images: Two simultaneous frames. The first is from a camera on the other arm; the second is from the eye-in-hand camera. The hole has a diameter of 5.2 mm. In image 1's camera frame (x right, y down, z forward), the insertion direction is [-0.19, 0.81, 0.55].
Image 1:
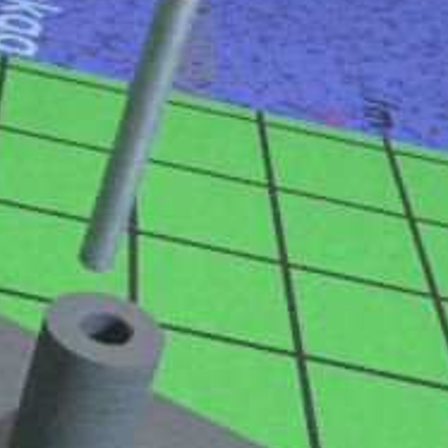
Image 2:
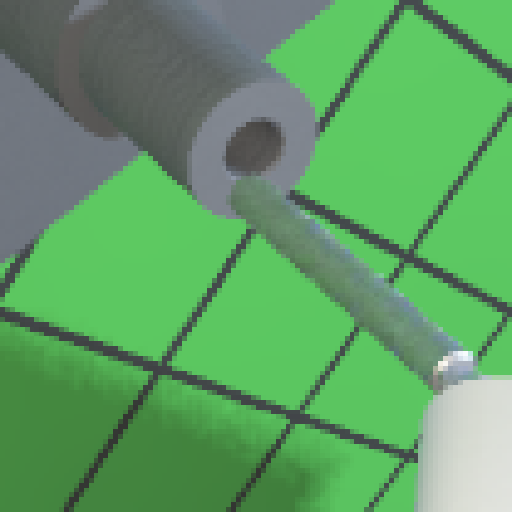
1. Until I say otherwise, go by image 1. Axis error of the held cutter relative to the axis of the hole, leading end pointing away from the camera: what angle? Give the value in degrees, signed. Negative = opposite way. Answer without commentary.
-7
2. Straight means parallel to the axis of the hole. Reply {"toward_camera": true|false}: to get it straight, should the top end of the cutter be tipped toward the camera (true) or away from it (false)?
{"toward_camera": true}
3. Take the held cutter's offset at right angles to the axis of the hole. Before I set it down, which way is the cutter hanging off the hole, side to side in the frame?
Left
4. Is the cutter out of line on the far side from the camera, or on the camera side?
On the far side from the camera, 3 mm.
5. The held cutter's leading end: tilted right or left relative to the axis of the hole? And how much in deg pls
1° left
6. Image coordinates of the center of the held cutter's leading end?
[94, 264]
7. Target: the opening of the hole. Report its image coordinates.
[105, 327]
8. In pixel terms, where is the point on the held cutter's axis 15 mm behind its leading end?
[138, 125]
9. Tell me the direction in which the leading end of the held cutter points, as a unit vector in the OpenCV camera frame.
[-0.23, 0.86, 0.46]
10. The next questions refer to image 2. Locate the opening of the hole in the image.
[254, 151]
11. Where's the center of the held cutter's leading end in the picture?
[247, 193]
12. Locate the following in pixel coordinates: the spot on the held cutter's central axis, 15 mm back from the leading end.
[350, 283]
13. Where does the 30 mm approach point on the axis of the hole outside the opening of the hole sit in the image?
[488, 356]
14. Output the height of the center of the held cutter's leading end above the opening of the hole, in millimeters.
5
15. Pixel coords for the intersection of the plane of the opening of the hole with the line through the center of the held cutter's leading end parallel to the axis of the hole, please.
[213, 162]
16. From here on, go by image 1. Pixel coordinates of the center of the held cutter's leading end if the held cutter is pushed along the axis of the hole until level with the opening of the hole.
[82, 304]
